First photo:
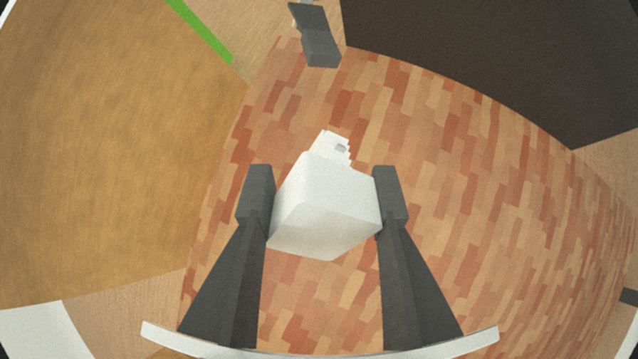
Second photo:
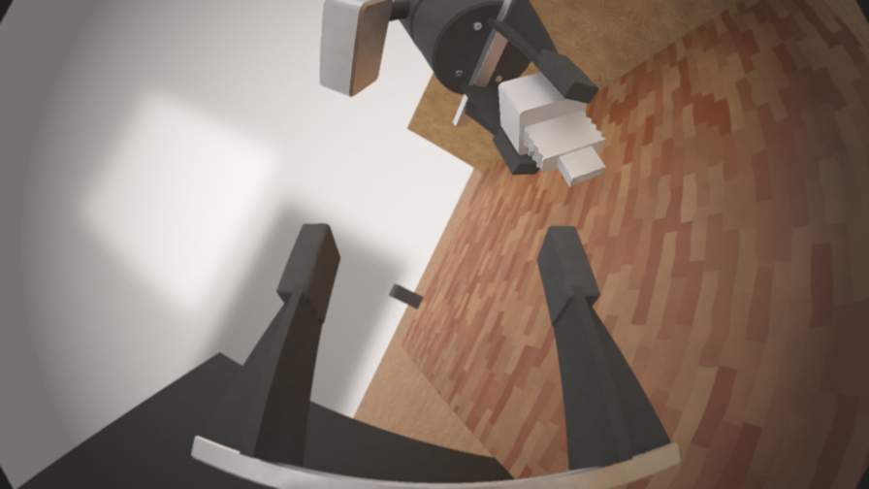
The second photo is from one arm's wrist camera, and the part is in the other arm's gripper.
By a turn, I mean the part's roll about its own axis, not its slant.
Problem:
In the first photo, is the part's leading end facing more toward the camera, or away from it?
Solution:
Away
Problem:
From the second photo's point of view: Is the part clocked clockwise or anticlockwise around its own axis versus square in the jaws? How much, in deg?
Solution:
28° anticlockwise
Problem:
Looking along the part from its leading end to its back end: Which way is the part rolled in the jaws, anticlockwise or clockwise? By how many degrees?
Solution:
28° anticlockwise
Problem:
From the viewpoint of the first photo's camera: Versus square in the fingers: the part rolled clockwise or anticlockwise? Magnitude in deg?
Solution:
28° clockwise
